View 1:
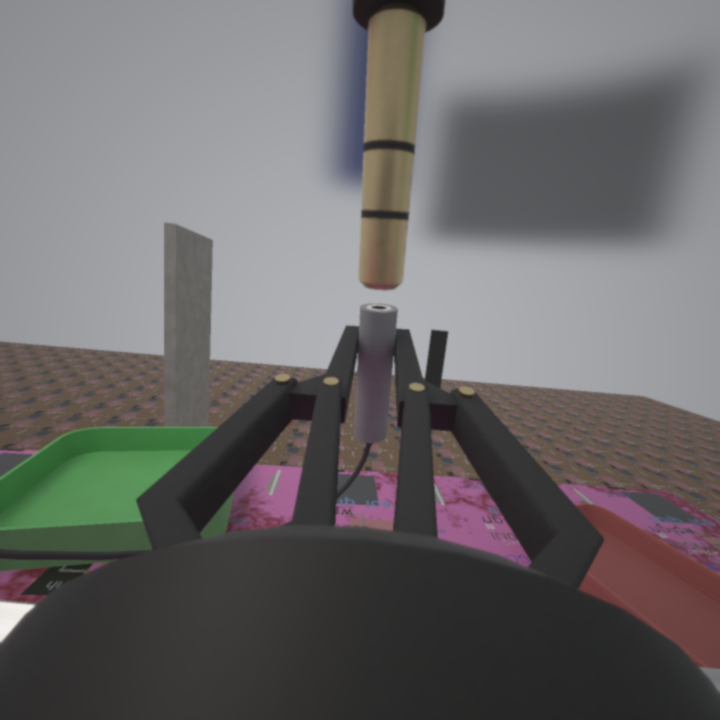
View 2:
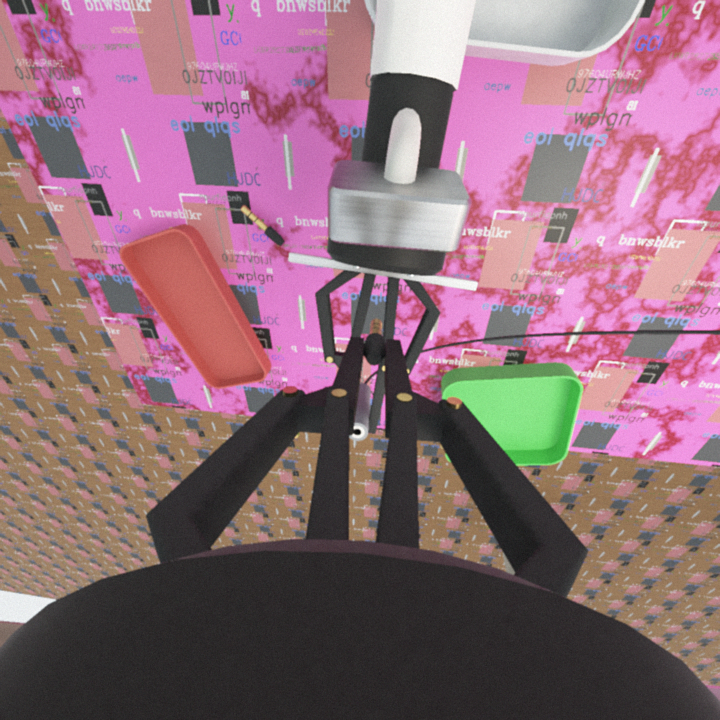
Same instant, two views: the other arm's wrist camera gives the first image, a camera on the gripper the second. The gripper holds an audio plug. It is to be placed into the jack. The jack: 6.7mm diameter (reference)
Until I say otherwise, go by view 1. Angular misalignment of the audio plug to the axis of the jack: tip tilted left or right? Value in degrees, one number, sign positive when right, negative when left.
+0.2
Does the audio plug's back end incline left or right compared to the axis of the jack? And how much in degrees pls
Left, 0.2°
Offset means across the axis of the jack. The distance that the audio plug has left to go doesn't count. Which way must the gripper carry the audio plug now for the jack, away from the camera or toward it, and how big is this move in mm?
Away from the camera, 95.4 mm.
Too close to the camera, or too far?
Too close.
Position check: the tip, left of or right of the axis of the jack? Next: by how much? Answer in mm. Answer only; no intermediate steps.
0.0 mm
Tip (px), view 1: (380, 287)
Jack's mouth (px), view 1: (379, 307)
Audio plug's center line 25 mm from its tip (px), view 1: (394, 70)
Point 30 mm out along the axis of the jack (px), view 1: (384, 233)
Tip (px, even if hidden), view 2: (376, 323)
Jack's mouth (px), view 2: (357, 432)
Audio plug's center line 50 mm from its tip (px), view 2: (374, 358)
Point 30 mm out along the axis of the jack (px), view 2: (354, 458)
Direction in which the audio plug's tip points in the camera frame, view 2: [0.05, -0.41, 0.91]
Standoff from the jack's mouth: 25.3 mm
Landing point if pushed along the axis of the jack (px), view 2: (377, 311)
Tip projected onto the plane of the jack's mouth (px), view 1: (369, 436)
